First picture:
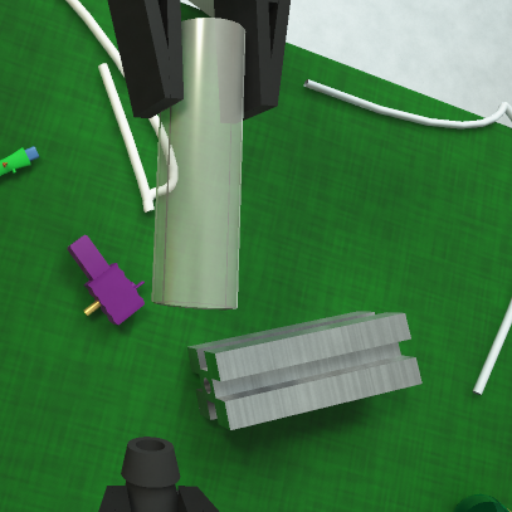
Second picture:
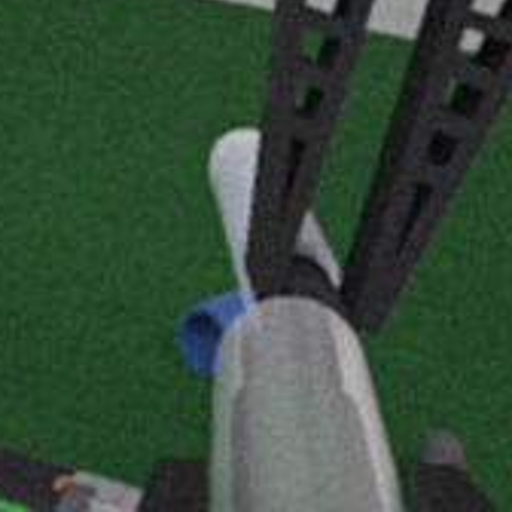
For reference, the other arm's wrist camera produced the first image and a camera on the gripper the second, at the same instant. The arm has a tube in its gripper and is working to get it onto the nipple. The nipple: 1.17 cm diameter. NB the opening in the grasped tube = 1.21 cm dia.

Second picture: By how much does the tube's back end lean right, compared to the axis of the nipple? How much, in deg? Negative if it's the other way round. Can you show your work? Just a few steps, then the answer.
Leading end at (290, 373)
20 mm back along its center line: (299, 454)
If it were straight, that would be at (313, 448)
The difference has a component of 14.9 px left
At about 10.73 px/mm, that's 14.9 / 10.73 = 1.4 mm
Its back end leans asin(1.4 / 20) = 4° that way, so its leading end points right
Answer: -4
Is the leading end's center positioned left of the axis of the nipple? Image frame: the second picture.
Yes
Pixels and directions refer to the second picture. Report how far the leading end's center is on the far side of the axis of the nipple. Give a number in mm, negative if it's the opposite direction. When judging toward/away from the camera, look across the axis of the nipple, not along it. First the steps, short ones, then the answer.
The second picture: leading end at (290, 373), nipple at (315, 348)
The first picture: leading end at (193, 305), nipple at (150, 445)
Let g be the gap along the axis, d the offset away from the second picture's camera, and s the offset to the right in the second picture
s ≈ -3.8 mm
In the second picture it looks 1.4 mm out along the axis: 0.32 g + 0.95 d + 0.03 s = 1.4
In the first picture it looks 25.4 mm out along the axis: 0.94 g + 0.25 d - 0.25 s = 25.4
Solving: g = 28.1 mm, d = -7.9 mm
Answer: -7.9
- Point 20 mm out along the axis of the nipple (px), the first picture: (149, 344)
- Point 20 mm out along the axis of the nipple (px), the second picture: (337, 406)
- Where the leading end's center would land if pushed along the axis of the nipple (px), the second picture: (266, 295)
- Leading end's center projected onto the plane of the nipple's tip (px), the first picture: (194, 453)
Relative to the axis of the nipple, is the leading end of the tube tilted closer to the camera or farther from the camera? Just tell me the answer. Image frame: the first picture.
Closer
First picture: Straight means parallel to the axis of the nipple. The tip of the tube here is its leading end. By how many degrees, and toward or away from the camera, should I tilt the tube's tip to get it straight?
3 degrees, away from the camera.
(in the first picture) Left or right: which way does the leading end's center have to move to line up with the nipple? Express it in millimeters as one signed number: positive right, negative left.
-8.6
